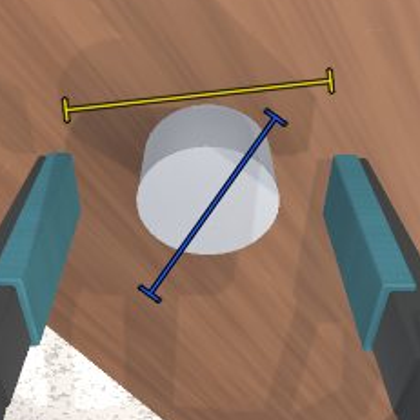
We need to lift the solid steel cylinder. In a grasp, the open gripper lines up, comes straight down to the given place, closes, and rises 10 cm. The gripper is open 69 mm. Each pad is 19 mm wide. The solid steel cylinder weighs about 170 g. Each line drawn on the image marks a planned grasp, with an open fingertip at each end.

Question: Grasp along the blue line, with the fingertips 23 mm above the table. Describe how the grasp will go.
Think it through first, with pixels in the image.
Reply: Open fingertips: [149, 293] and [275, 117]
Way in: clear.
Between the pads: nothing. They close 3 mm short of it.
Answer: The fingers miss it, and close on air.
